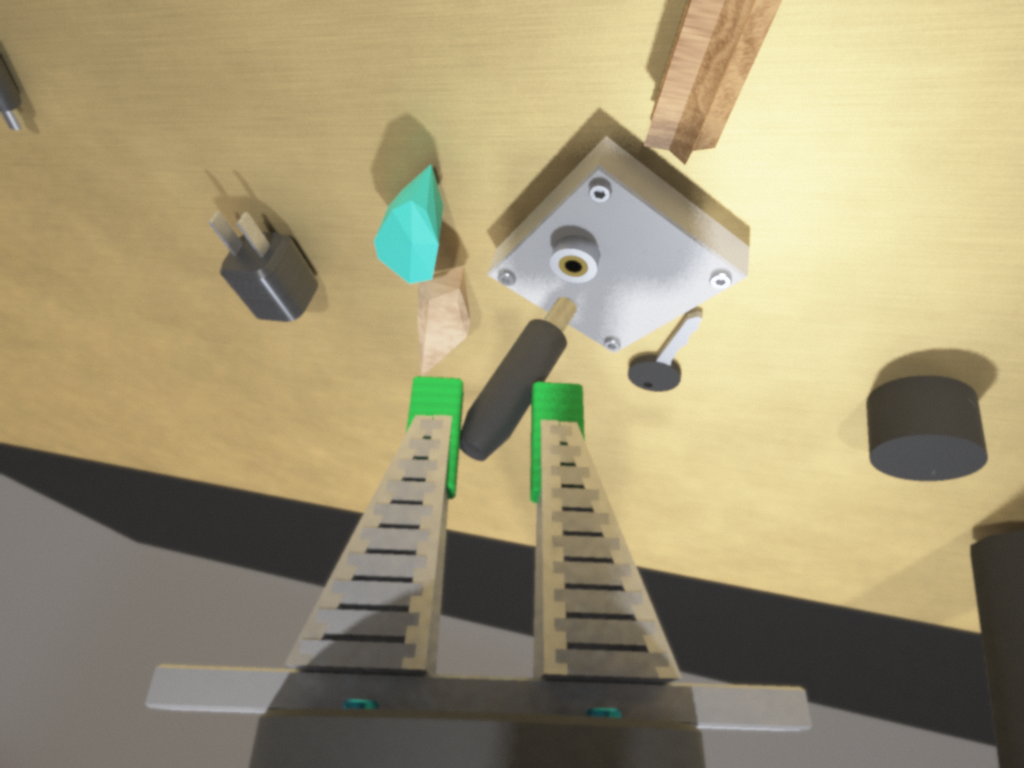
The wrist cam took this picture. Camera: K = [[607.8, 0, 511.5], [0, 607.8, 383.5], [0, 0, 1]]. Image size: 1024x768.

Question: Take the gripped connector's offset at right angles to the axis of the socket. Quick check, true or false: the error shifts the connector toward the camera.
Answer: True
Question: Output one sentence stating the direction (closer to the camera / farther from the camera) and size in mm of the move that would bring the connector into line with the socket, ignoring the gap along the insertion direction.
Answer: Move it 31.3 mm farther from the camera.
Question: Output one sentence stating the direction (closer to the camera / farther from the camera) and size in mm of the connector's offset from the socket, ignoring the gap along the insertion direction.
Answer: The connector is 31.3 mm closer to the camera.
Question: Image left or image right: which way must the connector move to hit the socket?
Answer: Image left
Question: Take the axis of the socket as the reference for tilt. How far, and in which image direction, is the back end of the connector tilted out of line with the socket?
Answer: 15° to the left
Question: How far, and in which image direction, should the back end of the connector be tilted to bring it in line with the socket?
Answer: 15° to the right
